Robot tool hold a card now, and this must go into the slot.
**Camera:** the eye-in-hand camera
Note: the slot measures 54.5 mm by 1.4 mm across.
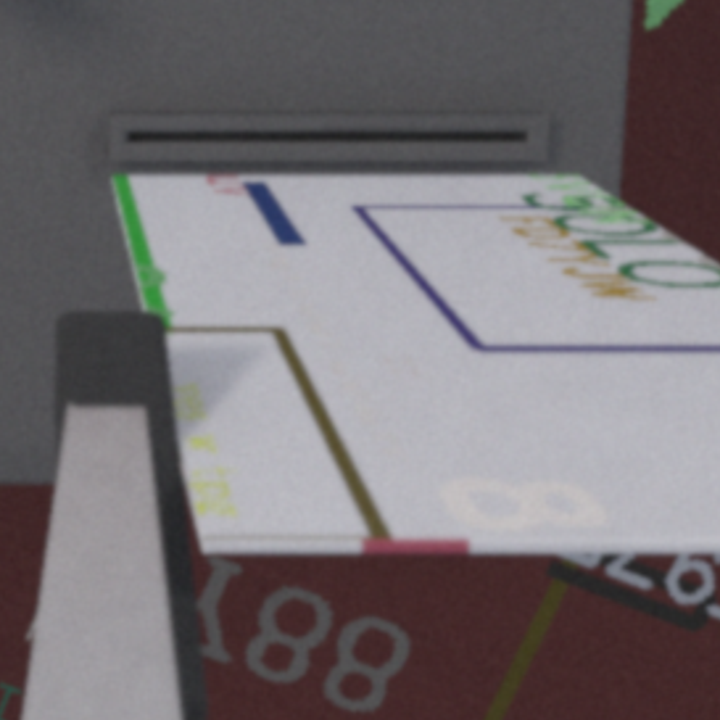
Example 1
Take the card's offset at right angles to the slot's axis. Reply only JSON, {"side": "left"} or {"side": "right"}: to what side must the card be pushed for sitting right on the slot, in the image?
{"side": "right"}
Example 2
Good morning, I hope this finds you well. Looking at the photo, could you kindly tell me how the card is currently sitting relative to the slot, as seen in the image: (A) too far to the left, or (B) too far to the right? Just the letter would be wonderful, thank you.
A
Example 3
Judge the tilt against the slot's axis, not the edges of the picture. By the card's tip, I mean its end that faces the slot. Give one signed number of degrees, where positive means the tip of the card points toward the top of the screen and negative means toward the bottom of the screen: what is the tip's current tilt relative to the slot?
2
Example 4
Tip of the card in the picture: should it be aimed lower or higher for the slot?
lower
